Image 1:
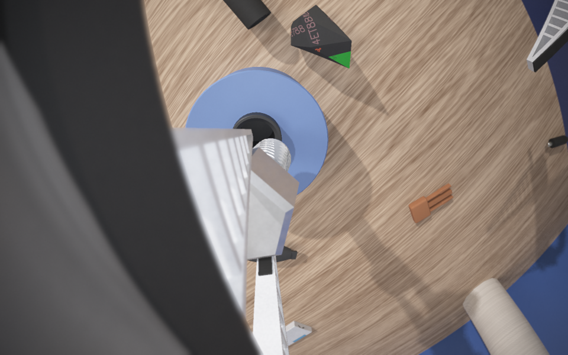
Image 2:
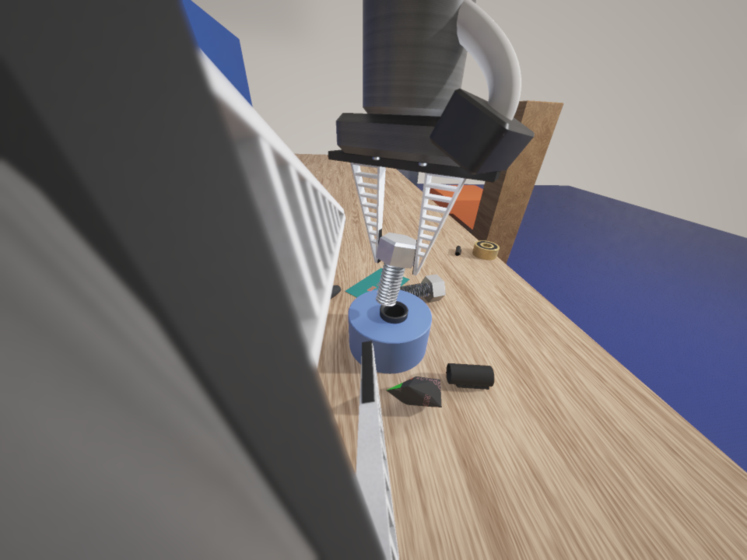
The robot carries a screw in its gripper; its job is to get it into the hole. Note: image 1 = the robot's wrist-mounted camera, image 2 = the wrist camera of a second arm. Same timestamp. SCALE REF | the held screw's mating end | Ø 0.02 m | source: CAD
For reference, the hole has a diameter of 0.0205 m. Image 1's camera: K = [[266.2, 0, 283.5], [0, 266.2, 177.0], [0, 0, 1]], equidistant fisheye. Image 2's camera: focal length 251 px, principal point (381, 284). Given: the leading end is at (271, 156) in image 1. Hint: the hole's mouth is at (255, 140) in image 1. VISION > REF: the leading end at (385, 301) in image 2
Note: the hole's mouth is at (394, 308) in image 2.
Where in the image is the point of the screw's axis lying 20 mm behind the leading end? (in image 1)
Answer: (263, 171)
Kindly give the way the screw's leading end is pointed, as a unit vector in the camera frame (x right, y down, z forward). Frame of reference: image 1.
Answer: [0.14, -0.39, 0.91]
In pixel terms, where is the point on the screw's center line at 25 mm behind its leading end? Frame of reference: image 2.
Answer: (391, 277)
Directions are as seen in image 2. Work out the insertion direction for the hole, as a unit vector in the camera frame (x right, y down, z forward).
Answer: [-0.04, 0.83, 0.55]
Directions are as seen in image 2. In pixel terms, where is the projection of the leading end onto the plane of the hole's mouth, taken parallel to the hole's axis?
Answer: (384, 310)
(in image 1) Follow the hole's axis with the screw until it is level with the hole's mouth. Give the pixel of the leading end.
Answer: (271, 148)
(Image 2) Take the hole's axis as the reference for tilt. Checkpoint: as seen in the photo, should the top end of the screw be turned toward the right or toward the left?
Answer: left
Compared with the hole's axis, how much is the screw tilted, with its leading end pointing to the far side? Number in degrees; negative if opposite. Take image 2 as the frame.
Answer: -8
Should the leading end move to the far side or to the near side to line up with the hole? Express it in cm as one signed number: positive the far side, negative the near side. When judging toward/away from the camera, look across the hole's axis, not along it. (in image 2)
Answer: 0.4
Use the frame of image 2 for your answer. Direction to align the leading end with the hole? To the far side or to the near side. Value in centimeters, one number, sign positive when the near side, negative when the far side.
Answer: -0.4
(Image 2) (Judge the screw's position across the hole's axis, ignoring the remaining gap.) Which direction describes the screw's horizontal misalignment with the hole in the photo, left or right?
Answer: Left
